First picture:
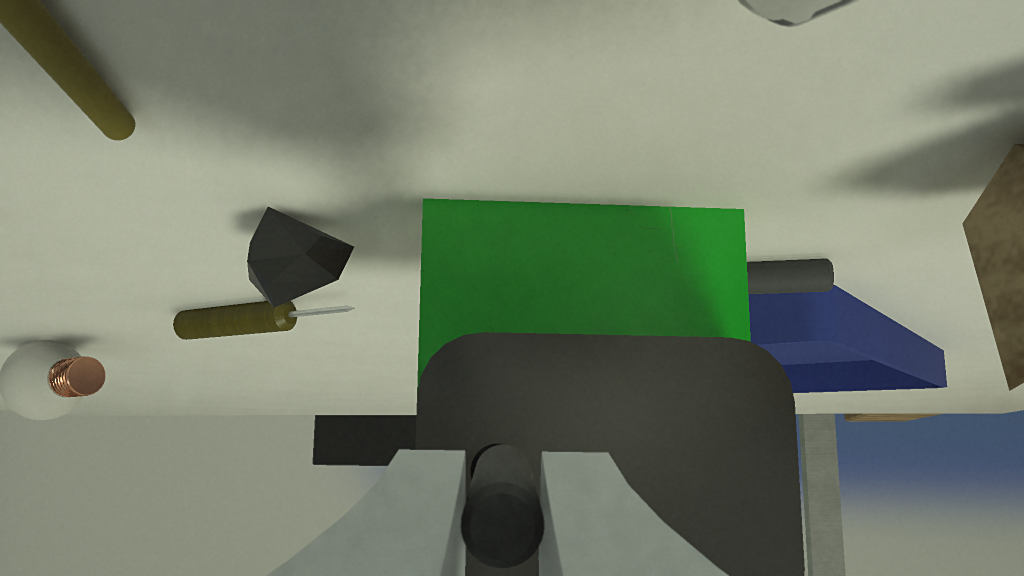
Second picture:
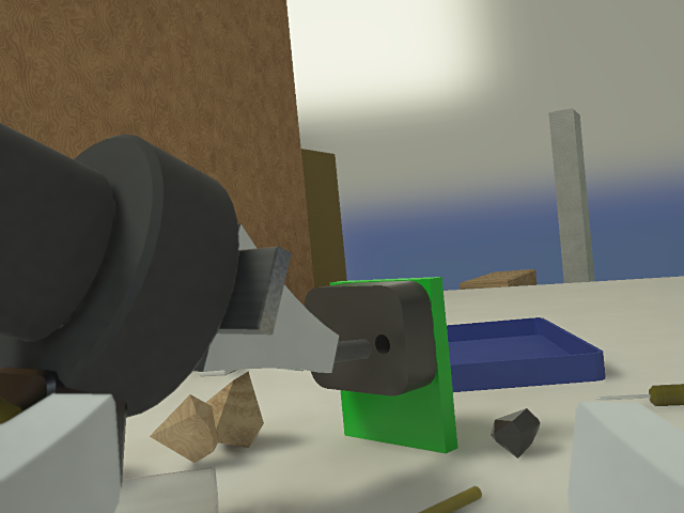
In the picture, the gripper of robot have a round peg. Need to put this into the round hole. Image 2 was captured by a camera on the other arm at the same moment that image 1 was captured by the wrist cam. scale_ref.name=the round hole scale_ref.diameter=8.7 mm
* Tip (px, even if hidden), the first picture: (503, 472)
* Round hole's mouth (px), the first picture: (497, 471)
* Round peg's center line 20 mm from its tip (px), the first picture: (502, 493)
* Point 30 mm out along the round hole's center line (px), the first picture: (516, 476)
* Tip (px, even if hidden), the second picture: (365, 348)
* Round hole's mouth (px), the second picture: (382, 344)
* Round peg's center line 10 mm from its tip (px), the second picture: (349, 350)
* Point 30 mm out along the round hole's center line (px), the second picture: (331, 356)
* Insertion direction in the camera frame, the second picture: [0.71, -0.08, 0.70]
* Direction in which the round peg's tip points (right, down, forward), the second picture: [0.66, 0.02, 0.75]
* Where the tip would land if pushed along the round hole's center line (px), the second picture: (382, 344)
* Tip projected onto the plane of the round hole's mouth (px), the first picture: (497, 470)
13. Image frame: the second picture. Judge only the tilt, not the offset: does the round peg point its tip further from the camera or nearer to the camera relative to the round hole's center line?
Further
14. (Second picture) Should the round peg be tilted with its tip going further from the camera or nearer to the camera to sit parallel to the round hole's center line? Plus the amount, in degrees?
6° nearer
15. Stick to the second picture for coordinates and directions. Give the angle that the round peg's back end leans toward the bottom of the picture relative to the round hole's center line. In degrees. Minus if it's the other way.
-5
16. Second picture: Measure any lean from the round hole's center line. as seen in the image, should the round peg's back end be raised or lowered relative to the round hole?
it should be lowered.
